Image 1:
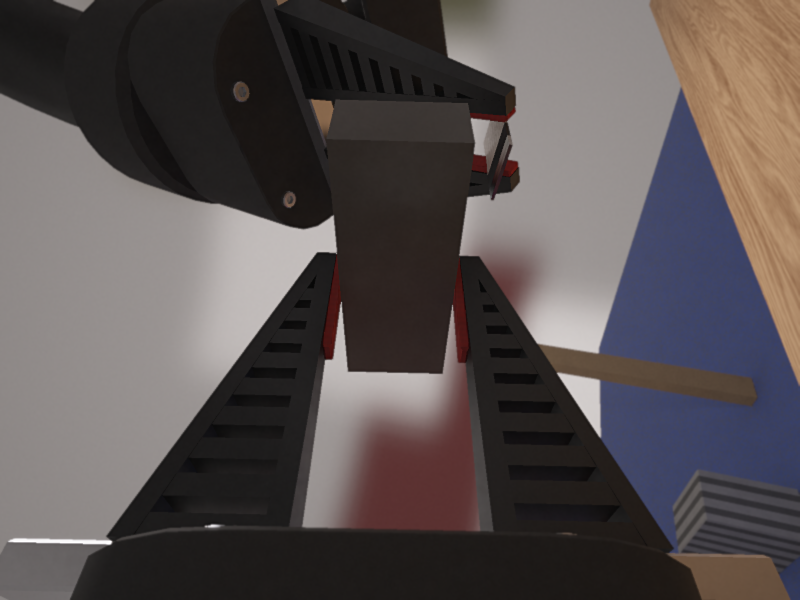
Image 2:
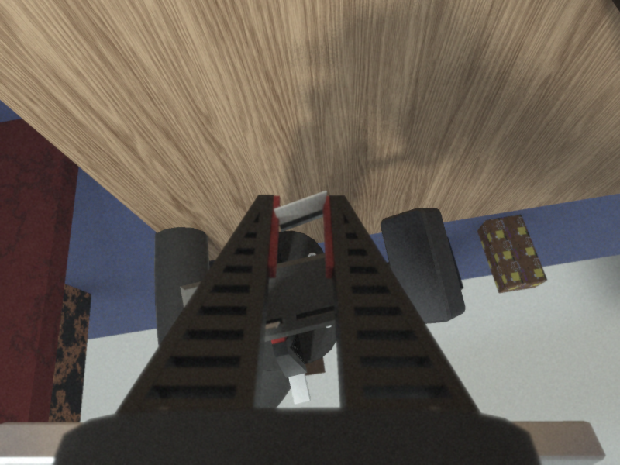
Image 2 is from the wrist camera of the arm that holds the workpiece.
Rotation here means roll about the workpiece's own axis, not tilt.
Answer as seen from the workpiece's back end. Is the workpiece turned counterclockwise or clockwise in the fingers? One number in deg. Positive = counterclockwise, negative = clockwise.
20.8
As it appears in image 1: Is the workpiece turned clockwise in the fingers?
yes
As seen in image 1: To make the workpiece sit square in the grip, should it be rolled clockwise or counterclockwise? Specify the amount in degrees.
counterclockwise, 20.8 degrees
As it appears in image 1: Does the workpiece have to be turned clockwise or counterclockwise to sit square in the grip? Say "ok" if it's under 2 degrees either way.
counterclockwise
